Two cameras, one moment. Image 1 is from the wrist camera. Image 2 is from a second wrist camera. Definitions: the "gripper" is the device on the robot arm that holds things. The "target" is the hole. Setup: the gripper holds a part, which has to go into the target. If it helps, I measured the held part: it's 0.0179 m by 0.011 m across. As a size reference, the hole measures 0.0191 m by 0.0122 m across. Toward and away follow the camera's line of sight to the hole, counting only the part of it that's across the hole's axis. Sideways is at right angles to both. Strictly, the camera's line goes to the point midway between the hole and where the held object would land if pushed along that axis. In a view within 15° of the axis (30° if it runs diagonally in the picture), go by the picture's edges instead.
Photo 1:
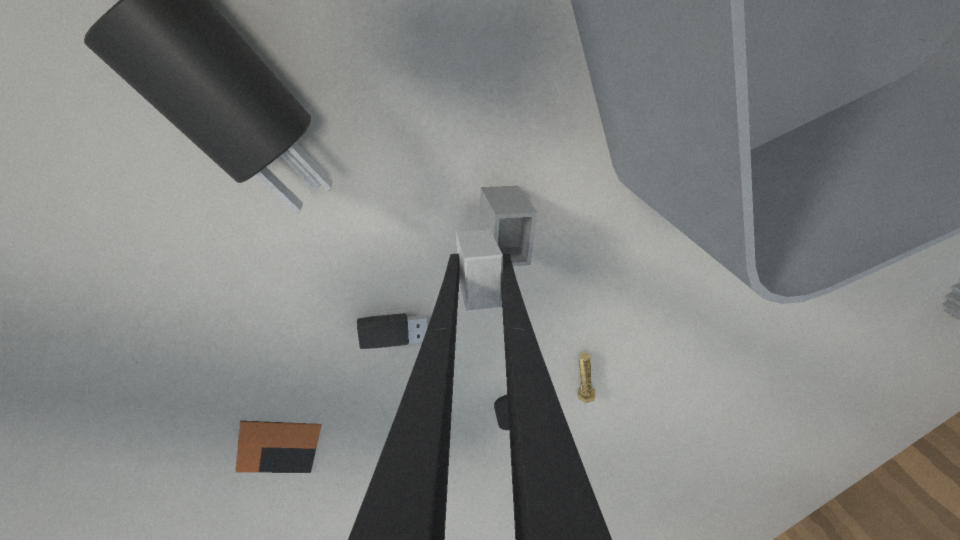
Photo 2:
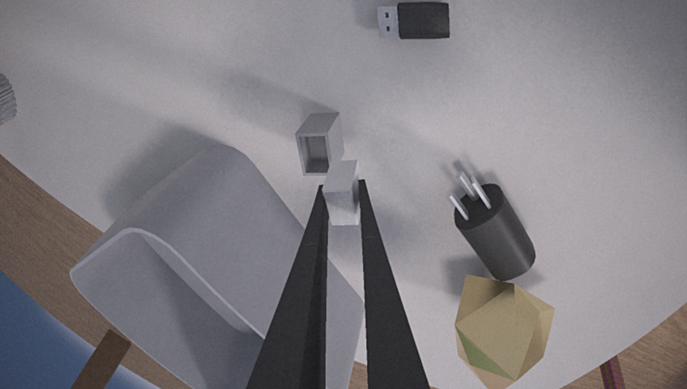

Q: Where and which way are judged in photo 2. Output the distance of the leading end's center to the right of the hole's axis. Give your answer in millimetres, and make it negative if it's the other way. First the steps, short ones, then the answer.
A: Leading end at [348, 177], hole at [314, 155]
Gap along the axis ≈ 13.5 mm
Pushed straight in, it lands at [353, 161]
Its miss has a component of 38.1 px right
Scale that way ≈ 2.2 px/mm
Offset = 38.1 / 2.2 = 17.3 mm
So: 17.3
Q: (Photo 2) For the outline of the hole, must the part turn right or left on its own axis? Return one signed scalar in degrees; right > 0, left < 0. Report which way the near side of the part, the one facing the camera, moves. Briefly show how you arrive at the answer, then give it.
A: Across its leading end, its midline runs from [336, 177] to [359, 176]
Matched to the hole, that would run from [336, 177] to [359, 177]
So it's rolled about 2° left
So: 2
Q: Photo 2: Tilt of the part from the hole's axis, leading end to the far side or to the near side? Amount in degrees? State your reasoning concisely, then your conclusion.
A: Leading end at [348, 177]
20 mm back along its center line: [340, 209]
If it were straight, that would be at [337, 205]
The difference has a component of 2.6 px to the far side
At about 2.1 px/mm, that's 2.6 / 2.1 = 1.2 mm
Its back end leans asin(1.2 / 20) = 3° that way, so its leading end points to the near side
So: 3 degrees to the near side
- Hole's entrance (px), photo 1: [513, 240]
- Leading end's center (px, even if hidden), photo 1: [473, 254]
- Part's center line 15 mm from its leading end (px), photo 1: [481, 276]
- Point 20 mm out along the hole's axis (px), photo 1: [529, 270]
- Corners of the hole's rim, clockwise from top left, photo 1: [499, 218], [532, 216], [527, 261], [496, 264]
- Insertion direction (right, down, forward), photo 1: [-0.20, -0.54, 0.82]
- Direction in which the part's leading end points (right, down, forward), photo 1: [-0.17, -0.46, 0.87]
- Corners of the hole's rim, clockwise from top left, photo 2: [298, 136], [324, 136], [330, 173], [305, 172]
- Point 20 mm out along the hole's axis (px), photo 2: [301, 177]
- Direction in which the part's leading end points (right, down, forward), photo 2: [0.15, -0.63, 0.76]
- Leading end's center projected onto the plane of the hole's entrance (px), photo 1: [466, 235]
